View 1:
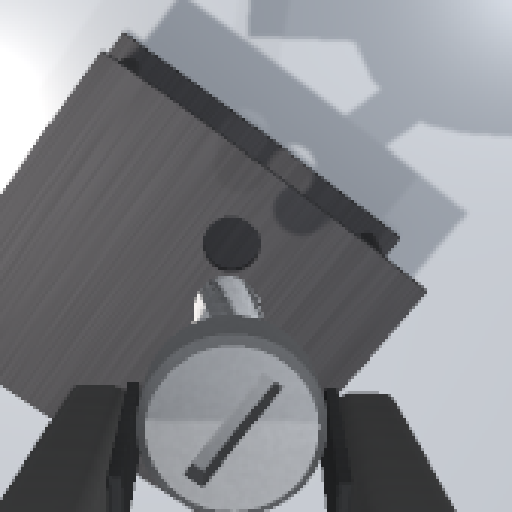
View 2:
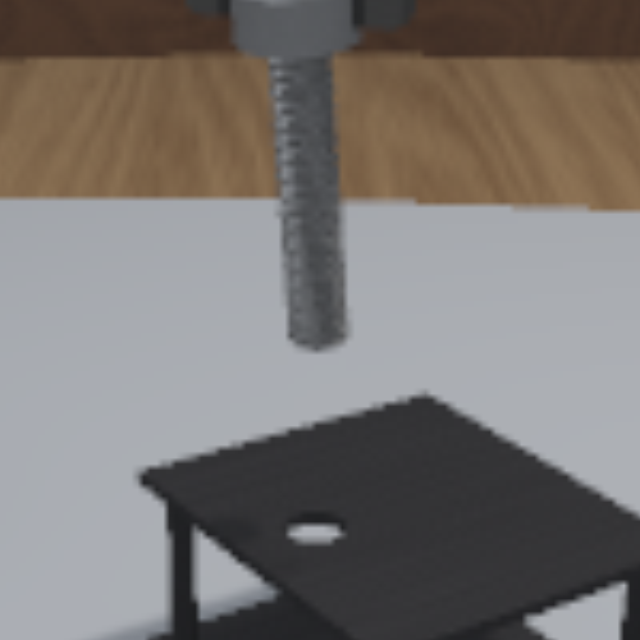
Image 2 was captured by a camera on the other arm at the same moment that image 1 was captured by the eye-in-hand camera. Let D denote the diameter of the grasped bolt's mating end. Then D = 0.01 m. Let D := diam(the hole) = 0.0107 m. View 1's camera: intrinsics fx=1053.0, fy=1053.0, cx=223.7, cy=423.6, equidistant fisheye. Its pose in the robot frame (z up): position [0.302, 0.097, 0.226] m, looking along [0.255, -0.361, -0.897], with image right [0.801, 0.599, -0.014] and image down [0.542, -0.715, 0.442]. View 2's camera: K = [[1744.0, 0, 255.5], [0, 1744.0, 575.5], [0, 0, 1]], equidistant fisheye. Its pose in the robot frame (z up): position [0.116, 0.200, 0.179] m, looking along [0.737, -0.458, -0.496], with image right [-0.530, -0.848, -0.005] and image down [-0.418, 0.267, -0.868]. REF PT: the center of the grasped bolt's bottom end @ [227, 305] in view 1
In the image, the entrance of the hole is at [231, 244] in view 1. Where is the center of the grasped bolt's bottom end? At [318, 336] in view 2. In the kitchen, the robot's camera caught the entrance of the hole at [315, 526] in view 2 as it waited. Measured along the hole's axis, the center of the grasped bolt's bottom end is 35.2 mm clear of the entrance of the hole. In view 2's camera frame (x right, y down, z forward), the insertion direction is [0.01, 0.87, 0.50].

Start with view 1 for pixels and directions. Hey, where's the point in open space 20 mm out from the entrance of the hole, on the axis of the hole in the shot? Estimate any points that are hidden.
[230, 278]
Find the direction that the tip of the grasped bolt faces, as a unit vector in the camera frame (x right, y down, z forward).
[-0.01, -0.31, 0.95]
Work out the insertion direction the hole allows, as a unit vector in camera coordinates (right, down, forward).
[0.01, -0.44, 0.90]
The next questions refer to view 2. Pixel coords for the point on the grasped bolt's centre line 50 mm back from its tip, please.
[299, 45]
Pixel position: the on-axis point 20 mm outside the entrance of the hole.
[316, 420]
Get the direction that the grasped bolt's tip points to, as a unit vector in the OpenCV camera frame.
[0.08, 0.80, 0.60]
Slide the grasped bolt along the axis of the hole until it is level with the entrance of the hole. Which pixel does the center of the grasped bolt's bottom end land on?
[316, 528]
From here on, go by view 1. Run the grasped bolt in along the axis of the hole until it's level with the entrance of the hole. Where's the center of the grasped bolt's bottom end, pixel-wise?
[229, 241]
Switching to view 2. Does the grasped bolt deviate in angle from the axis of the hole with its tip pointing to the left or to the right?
right
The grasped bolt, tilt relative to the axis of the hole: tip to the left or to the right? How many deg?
right, 3.8°
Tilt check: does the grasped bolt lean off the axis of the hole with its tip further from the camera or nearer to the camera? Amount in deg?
further, 7.5°
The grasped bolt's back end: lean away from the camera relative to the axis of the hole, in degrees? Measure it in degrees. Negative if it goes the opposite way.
-7.5
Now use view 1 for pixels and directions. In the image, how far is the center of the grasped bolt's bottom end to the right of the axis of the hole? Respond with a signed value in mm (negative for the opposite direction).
-0.4
